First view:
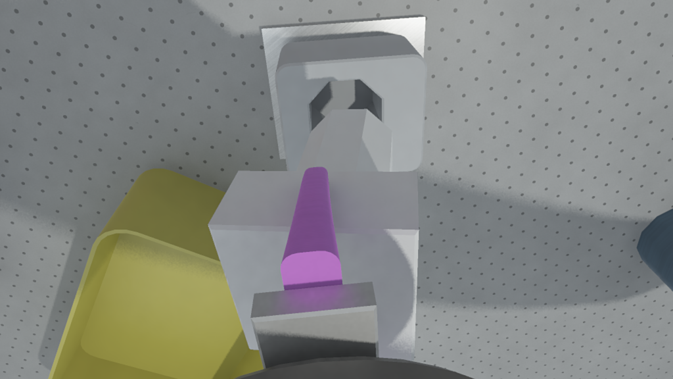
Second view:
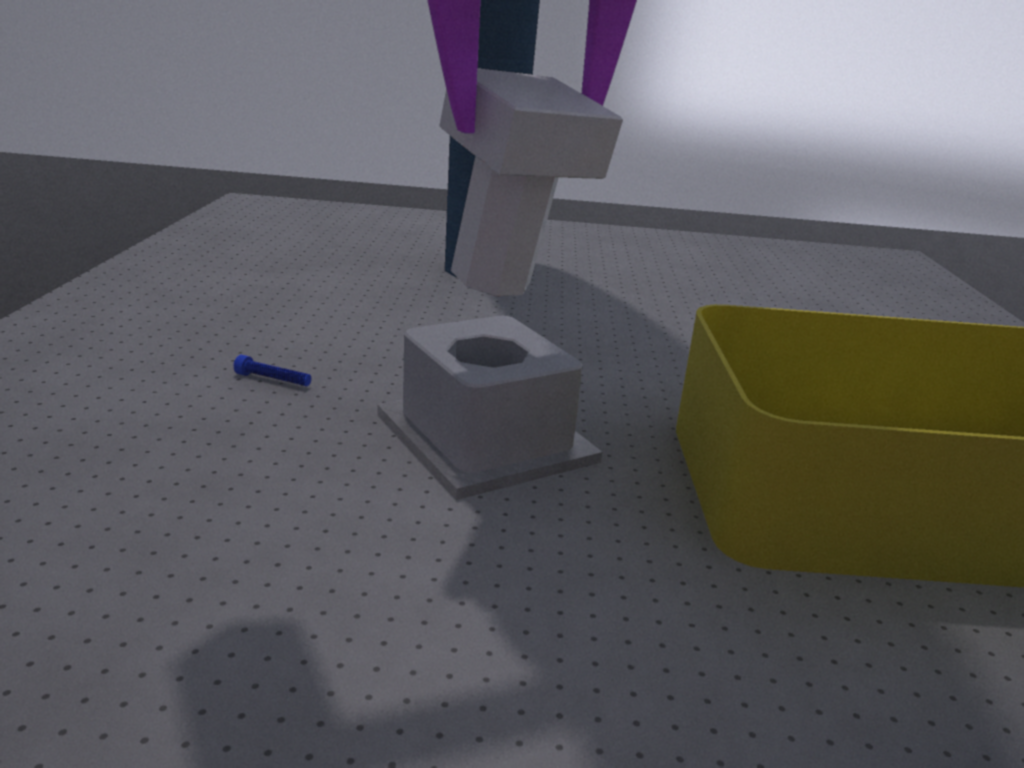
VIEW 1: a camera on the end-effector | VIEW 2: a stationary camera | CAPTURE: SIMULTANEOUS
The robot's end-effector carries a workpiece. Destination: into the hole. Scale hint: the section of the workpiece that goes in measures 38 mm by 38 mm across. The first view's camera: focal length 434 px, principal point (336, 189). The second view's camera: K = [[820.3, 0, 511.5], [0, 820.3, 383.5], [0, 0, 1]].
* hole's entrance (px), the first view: (346, 116)
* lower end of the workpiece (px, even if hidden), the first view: (352, 144)
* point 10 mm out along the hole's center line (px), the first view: (347, 123)
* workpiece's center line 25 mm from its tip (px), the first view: (346, 174)
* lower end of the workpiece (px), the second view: (490, 278)
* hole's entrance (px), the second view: (488, 350)
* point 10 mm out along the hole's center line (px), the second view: (489, 332)
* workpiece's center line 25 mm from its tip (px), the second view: (501, 233)
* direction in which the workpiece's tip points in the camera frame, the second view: [-0.23, 0.82, 0.52]
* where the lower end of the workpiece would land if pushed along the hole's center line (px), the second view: (485, 350)
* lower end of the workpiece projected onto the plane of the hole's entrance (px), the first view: (346, 114)

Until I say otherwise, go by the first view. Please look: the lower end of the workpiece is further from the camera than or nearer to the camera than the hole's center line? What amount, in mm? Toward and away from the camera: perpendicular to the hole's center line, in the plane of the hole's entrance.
1.3 mm nearer

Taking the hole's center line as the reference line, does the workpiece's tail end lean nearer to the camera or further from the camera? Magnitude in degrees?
3° further

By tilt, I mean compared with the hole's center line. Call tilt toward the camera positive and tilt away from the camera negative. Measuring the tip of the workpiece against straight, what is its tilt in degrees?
+3°

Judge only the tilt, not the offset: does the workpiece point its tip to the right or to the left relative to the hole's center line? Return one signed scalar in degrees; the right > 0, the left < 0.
11

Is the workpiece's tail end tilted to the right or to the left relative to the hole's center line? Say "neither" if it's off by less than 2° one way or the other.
left

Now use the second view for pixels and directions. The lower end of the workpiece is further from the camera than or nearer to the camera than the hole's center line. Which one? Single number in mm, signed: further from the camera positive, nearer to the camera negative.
-0.6
